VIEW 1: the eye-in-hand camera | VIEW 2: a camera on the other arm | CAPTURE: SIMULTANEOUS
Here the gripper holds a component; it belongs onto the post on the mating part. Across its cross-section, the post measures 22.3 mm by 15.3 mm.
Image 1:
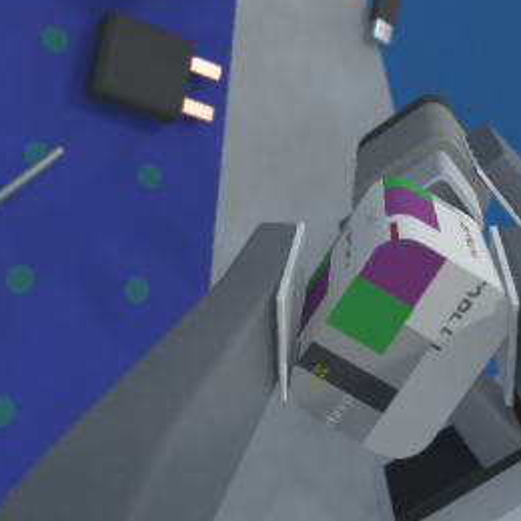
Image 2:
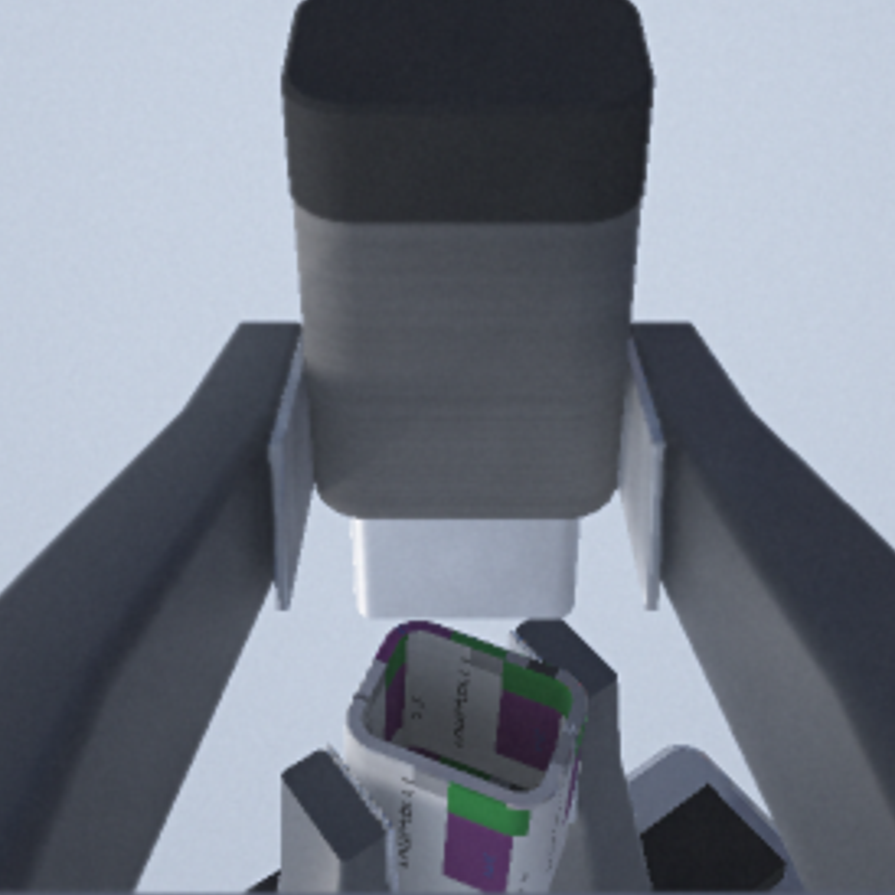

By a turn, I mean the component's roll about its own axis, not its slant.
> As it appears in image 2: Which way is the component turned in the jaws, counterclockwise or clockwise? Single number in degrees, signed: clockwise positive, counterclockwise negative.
-32
